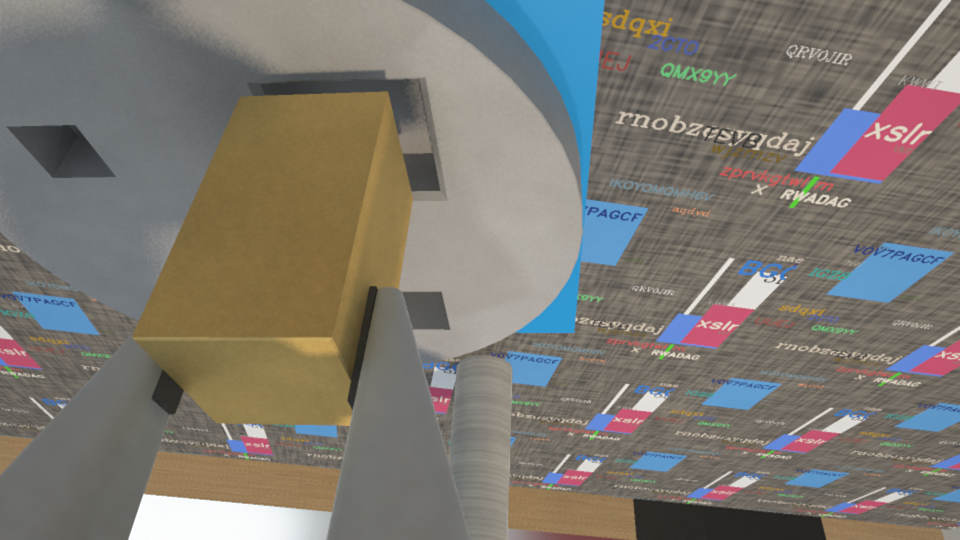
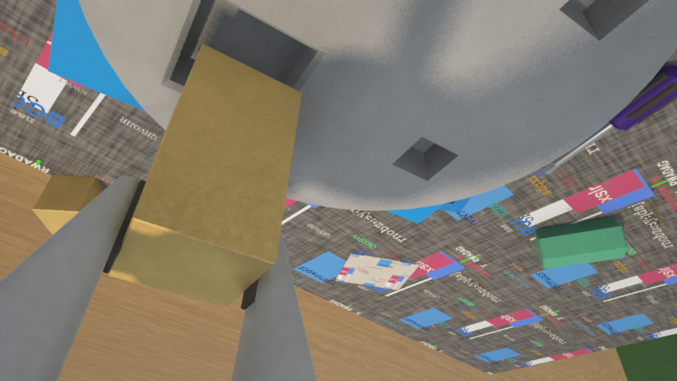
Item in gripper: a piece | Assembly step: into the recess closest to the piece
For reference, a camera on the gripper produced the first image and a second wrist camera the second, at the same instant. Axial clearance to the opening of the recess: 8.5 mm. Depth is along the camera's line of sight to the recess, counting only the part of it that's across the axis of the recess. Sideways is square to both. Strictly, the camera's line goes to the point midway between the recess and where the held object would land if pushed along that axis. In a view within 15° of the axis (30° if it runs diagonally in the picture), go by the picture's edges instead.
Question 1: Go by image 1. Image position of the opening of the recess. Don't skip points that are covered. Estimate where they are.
(356, 147)
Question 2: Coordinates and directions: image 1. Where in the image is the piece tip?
(333, 150)
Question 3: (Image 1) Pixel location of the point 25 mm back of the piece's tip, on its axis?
(311, 227)
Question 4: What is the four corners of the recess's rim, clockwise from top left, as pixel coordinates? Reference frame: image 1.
(257, 88), (418, 84), (439, 196), (306, 197)
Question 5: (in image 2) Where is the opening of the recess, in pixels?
(240, 69)
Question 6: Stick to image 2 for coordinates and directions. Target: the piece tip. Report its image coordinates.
(235, 102)
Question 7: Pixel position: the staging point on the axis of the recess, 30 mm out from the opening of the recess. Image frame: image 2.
(223, 129)
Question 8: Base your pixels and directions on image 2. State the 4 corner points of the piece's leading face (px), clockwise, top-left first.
(202, 42), (302, 92), (261, 149), (173, 112)
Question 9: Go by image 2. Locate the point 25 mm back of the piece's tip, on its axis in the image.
(220, 156)
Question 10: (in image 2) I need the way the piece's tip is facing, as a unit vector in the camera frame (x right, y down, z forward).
[0.05, -0.79, 0.60]
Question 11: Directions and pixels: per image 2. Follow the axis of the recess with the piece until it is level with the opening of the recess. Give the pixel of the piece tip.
(239, 87)
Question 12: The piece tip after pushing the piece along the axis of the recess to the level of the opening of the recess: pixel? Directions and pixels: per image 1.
(339, 126)
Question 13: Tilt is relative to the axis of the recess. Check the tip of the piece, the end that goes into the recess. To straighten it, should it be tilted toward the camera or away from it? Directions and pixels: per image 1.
Toward the camera
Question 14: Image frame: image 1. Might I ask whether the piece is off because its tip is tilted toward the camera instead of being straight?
No
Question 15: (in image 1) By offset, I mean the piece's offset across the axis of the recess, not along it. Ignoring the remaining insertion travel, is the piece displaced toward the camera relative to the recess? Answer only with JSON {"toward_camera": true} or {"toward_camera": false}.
{"toward_camera": true}
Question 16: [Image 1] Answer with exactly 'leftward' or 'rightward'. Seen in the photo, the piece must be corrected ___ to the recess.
rightward
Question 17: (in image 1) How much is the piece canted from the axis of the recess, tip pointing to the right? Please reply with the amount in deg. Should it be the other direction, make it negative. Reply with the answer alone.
1
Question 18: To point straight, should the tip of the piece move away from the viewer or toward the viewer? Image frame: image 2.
away
